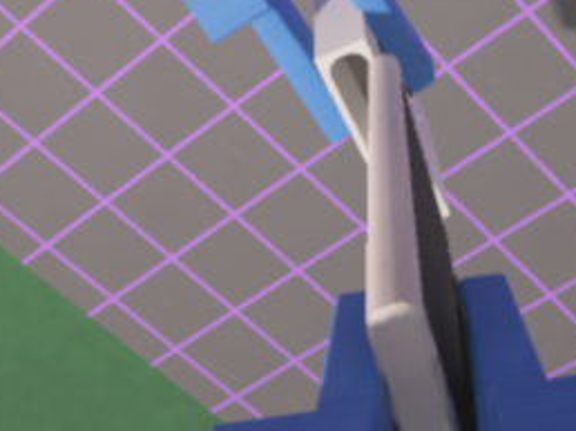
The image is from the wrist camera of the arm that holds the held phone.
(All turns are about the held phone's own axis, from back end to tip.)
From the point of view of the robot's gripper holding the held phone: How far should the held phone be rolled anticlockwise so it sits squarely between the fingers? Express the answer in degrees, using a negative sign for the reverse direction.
-10
